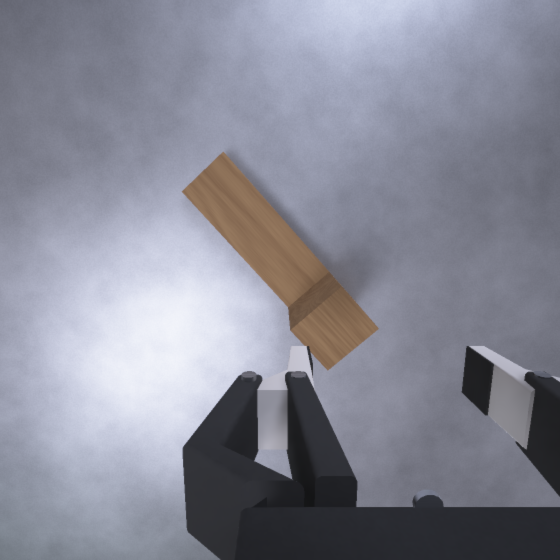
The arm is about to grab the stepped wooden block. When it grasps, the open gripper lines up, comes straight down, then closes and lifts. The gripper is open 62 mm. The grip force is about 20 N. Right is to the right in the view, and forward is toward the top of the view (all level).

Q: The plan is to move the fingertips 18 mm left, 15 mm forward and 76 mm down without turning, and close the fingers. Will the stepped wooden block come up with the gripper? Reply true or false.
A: false

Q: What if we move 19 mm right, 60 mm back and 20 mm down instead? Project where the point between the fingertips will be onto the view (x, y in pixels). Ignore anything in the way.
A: (405, 465)

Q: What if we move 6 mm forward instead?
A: (387, 354)

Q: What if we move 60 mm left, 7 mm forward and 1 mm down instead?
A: (236, 351)

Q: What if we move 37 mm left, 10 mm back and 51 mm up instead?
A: (299, 488)

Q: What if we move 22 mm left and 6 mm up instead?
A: (333, 376)

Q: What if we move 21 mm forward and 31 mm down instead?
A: (369, 299)

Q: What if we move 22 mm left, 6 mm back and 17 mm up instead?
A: (337, 406)

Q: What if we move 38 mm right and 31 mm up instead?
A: (536, 412)
